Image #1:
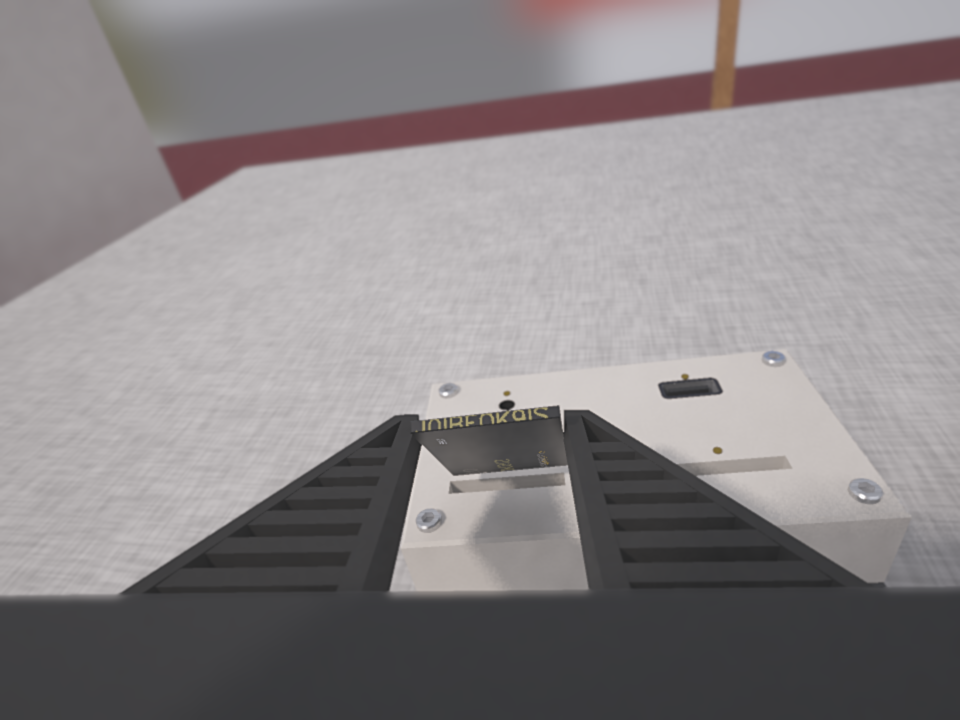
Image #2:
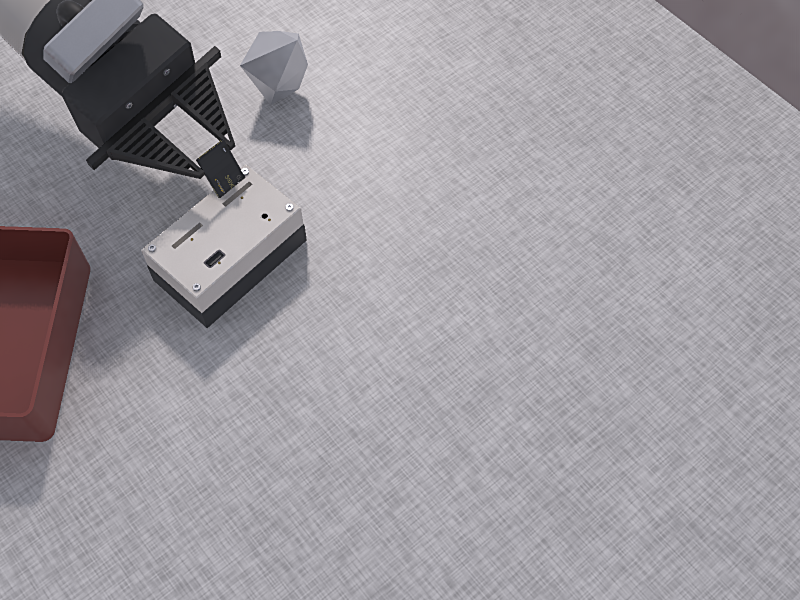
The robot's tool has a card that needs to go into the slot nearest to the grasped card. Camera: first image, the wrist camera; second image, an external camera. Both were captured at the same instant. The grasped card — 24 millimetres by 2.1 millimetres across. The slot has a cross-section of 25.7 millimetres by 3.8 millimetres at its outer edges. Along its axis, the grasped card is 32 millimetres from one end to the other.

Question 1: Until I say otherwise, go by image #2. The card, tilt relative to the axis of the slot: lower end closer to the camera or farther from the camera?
Closer
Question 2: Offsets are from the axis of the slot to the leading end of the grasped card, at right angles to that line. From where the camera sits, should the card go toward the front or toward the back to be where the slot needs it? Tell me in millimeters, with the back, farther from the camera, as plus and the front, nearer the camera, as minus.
-1 mm
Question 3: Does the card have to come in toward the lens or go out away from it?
in
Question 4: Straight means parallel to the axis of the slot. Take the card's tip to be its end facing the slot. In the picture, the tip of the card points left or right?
right
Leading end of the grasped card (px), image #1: [509, 466]
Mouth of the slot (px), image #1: [506, 483]
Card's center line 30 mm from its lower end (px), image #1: [485, 422]
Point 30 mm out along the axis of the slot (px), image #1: [485, 373]
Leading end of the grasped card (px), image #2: [232, 187]
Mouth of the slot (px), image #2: [237, 194]
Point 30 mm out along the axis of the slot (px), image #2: [231, 167]
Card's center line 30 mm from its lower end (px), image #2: [211, 151]
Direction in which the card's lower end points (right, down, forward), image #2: [0.37, 0.72, 0.58]
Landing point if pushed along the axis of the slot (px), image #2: [233, 193]
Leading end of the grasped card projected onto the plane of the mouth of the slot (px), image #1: [513, 489]
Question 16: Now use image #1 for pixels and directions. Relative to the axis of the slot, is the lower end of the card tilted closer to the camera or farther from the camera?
Farther
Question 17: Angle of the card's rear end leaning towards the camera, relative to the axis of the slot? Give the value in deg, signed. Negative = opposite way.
31
